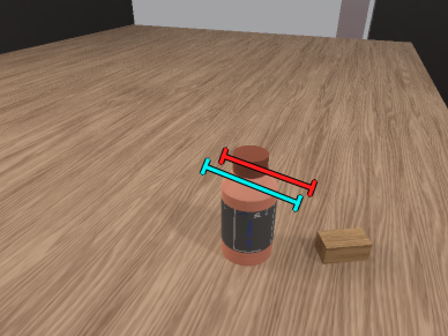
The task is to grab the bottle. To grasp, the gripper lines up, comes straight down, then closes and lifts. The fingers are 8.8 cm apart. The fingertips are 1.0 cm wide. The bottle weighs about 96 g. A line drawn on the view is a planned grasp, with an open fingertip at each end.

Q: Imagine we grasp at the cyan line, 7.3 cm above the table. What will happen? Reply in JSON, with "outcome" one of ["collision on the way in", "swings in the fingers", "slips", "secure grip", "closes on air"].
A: {"outcome": "secure grip"}
